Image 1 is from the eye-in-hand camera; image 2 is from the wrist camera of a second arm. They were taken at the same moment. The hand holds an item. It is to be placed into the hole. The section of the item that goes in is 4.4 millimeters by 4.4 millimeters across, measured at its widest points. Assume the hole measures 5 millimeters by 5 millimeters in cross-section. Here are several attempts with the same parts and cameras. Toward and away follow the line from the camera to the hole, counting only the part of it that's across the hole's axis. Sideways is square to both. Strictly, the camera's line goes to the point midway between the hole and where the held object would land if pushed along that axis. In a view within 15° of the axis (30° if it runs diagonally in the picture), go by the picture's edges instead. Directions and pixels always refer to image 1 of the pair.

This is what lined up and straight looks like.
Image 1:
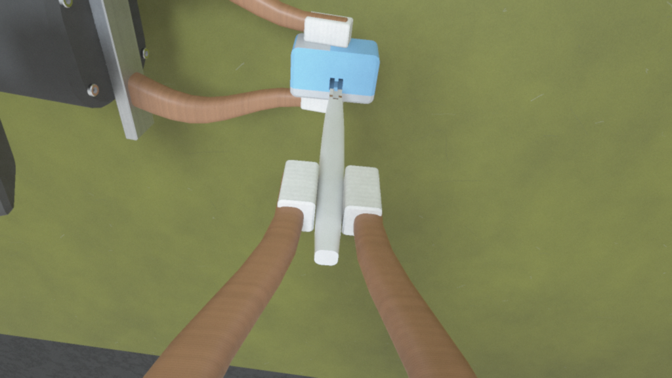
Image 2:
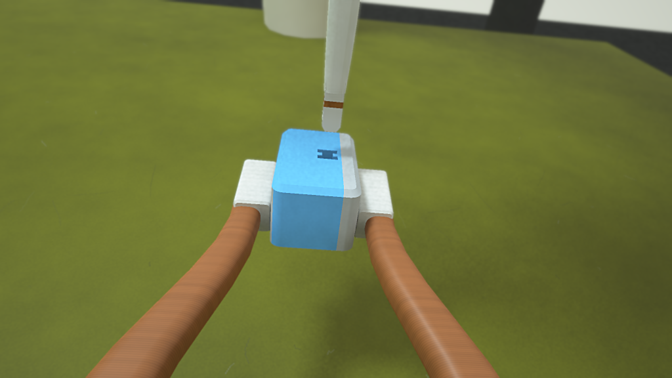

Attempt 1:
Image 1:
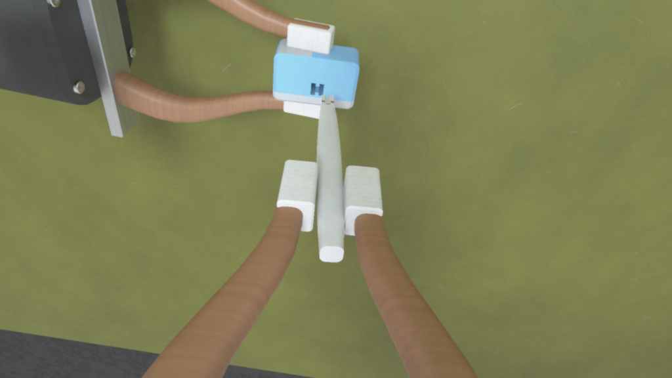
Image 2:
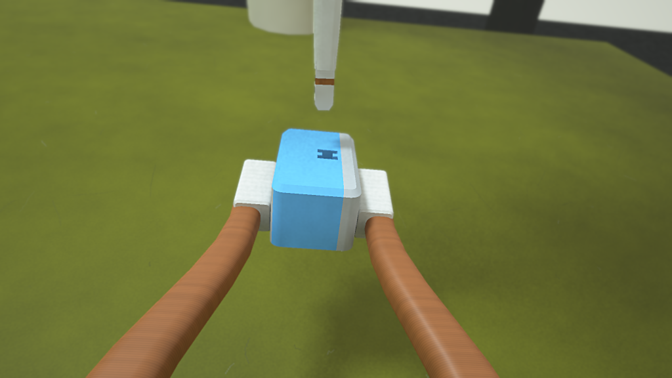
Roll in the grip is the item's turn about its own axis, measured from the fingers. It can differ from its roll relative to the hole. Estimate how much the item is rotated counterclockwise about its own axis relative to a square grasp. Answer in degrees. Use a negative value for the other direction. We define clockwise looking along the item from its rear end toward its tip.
0

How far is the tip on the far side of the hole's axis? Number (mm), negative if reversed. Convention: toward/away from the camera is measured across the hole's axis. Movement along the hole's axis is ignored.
-2

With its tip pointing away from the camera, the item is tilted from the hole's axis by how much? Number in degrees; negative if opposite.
3

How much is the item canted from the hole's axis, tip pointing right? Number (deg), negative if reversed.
-3

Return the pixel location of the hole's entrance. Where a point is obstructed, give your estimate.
(317, 89)

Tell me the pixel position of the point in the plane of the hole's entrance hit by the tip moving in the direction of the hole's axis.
(328, 86)

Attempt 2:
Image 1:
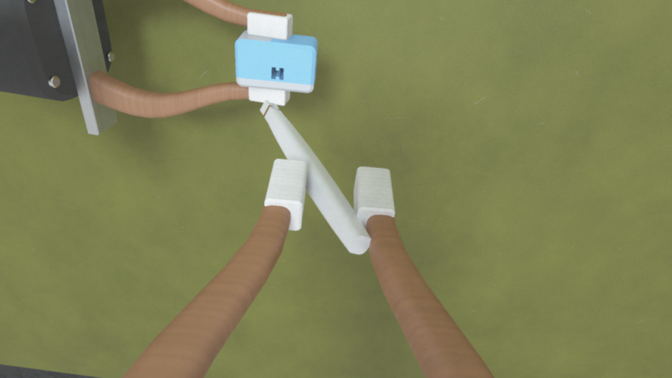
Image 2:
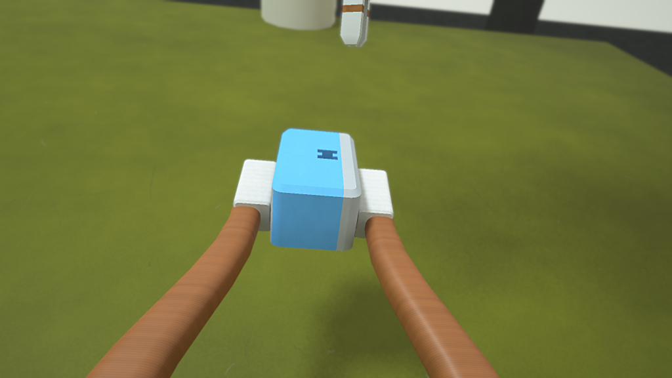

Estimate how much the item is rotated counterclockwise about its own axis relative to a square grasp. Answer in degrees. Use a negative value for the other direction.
-28

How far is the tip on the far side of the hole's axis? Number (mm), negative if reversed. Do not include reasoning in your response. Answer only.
3

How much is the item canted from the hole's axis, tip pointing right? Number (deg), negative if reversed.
-22

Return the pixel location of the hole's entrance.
(277, 73)

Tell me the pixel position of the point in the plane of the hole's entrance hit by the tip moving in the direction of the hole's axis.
(276, 80)

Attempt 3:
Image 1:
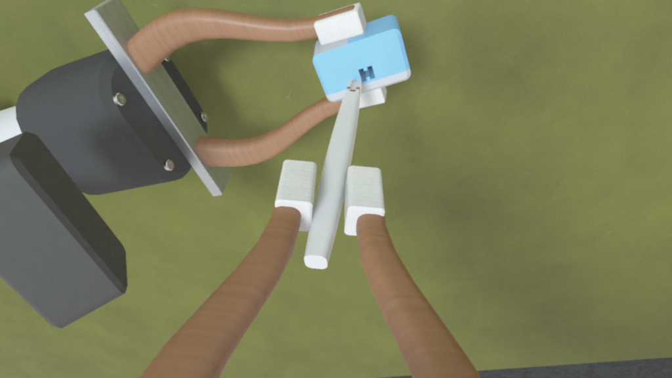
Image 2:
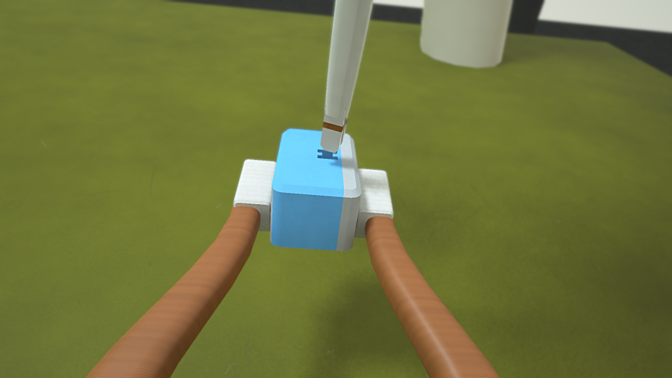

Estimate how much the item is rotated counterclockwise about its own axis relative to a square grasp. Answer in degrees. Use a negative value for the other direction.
9

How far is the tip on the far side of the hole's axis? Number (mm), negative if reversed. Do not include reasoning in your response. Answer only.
1

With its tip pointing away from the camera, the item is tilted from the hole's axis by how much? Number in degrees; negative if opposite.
-4

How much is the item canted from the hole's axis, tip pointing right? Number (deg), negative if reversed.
7

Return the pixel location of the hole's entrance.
(367, 74)

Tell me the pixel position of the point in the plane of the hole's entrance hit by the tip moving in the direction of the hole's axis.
(355, 78)

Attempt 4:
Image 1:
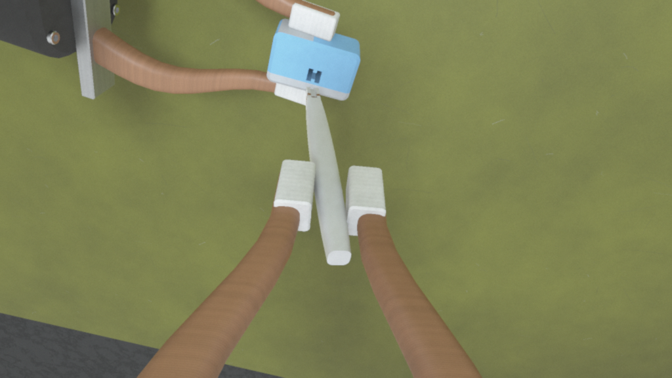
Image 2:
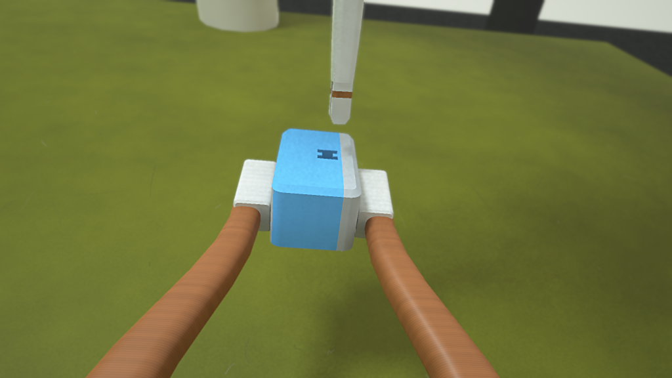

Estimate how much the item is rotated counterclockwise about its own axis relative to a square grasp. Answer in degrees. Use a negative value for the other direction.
-4

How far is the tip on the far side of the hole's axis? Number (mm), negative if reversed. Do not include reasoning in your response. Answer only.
2

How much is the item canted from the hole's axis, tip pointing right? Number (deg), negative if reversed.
-9

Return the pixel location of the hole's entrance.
(313, 76)

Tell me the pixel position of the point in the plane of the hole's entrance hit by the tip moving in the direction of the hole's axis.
(313, 80)

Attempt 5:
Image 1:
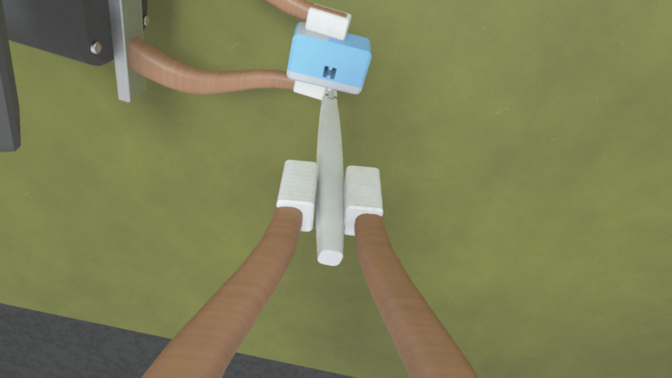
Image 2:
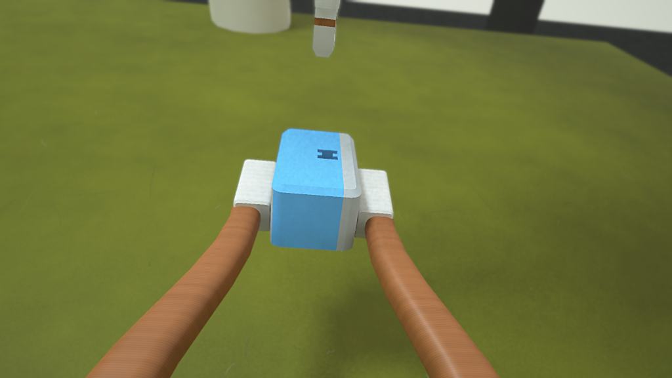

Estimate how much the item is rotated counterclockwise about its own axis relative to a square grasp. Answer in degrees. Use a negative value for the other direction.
-14

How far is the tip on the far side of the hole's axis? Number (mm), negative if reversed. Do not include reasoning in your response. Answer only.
-3

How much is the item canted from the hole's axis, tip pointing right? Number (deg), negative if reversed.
-2

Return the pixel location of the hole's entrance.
(329, 72)

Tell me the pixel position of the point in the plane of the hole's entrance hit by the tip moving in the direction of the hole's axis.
(331, 65)
